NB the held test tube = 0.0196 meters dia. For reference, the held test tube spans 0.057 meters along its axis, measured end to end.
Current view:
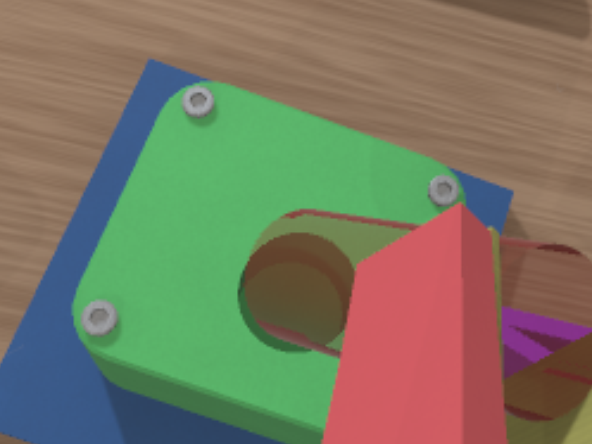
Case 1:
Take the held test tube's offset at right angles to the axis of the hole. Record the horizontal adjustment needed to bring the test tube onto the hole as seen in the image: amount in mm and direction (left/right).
1.3 mm right
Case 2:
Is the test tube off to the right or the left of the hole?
It's off to the left.
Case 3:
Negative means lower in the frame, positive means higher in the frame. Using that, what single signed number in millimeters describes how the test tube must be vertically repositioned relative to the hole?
+1.6 mm
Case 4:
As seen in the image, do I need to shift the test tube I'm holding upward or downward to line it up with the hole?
upward
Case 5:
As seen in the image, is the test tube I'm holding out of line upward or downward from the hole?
downward
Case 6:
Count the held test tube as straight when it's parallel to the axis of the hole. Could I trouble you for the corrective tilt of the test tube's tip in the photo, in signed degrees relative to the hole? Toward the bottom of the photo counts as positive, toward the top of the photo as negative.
+14.8°
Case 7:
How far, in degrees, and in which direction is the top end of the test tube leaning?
26.1° to the right
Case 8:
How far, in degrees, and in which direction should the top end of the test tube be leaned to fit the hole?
26.1° to the left
